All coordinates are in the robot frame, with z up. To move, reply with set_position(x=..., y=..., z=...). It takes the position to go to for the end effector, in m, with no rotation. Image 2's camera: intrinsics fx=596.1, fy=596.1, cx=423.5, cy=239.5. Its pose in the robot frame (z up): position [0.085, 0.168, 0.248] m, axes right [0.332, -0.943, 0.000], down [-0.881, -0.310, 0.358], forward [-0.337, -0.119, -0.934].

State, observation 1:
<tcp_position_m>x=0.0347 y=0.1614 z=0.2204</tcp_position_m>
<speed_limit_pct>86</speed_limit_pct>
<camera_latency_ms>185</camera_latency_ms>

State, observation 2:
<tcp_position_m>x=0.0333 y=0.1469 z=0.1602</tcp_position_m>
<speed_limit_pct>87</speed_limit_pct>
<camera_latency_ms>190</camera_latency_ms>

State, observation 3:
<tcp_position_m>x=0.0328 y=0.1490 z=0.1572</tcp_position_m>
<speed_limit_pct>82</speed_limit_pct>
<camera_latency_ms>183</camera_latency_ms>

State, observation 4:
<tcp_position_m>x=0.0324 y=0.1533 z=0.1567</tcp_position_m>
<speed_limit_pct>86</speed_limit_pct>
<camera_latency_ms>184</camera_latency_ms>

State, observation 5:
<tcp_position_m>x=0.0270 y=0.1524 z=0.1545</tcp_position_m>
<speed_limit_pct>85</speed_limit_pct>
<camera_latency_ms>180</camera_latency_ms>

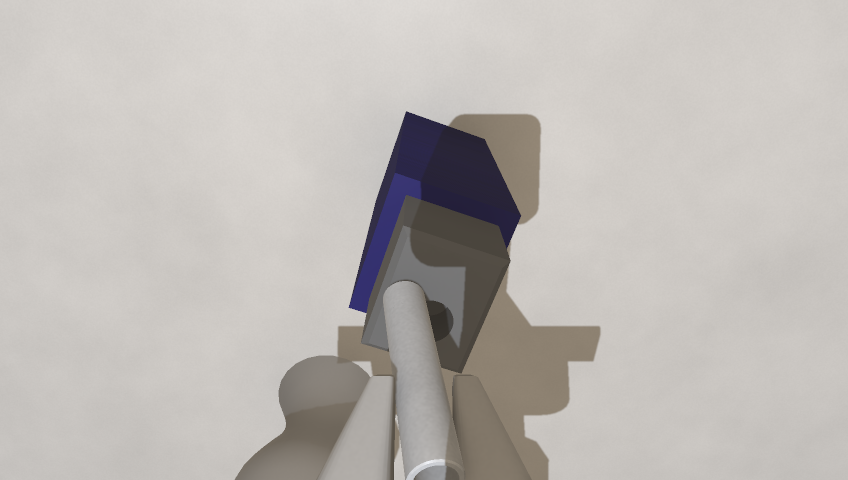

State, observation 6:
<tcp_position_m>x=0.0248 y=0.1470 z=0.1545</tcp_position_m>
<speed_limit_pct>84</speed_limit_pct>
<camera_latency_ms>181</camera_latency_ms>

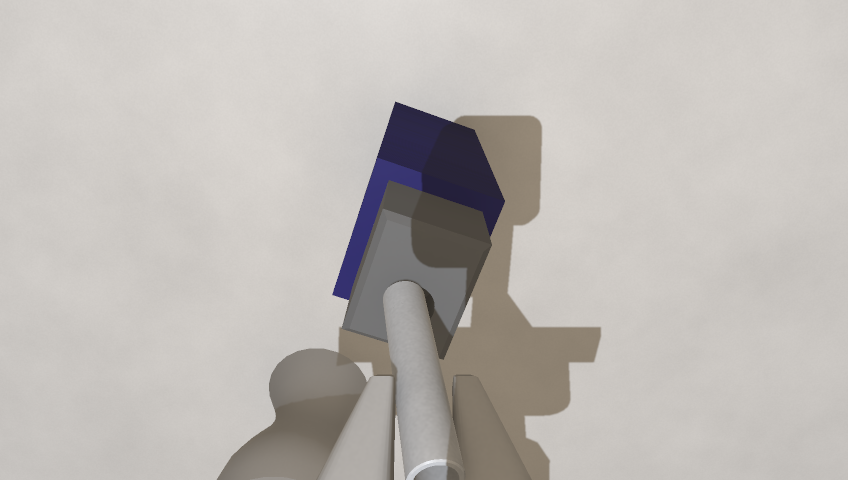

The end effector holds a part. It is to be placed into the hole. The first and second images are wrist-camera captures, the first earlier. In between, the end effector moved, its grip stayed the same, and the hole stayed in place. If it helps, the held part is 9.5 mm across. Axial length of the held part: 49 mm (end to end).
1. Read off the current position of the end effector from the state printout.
x=0.0248 y=0.1470 z=0.1545
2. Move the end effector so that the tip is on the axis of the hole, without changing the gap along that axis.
set_position(x=0.0228, y=0.1446, z=0.1545)
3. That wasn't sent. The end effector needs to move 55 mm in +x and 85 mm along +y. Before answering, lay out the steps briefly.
Now at x=0.0248 y=0.1470 z=0.1545
Move by x=0.0550 y=0.0850 z=0.0000
x: 0.0248 + 0.0550 = 0.0798
y: 0.1470 + 0.0850 = 0.2320
z: 0.1545 + 0.0000 = 0.1545
=> set_position(x=0.0798, y=0.2320, z=0.1545)
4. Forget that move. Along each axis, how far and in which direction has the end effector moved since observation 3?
x=-0.0080 y=-0.0020 z=-0.0027
